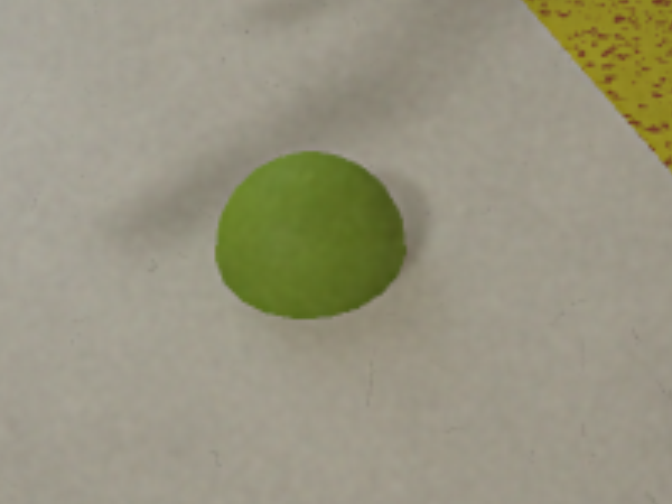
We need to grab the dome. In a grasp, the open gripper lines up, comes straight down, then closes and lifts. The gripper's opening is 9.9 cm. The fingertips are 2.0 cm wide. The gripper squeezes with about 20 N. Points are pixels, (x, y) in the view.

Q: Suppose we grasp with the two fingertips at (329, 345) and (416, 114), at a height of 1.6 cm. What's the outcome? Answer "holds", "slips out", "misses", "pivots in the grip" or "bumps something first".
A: slips out
